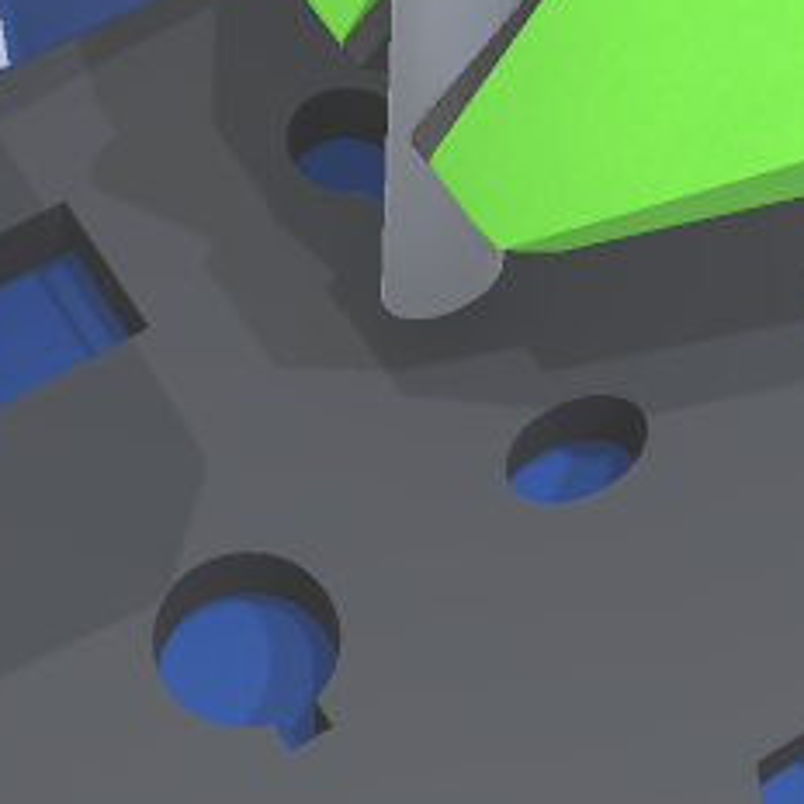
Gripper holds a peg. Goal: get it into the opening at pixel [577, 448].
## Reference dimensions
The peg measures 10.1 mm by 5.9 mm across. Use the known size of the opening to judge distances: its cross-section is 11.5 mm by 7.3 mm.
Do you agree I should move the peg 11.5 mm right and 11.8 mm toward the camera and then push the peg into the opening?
Yes. It's already straight, so go ahead.
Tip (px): (442, 278)
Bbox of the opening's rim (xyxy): [505, 394, 648, 503]
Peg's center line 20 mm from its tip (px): (453, 129)
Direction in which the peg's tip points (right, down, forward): [-0.03, 0.52, 0.85]
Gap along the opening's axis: 1.2 mm
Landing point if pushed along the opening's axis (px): (441, 286)
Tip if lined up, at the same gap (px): (578, 440)
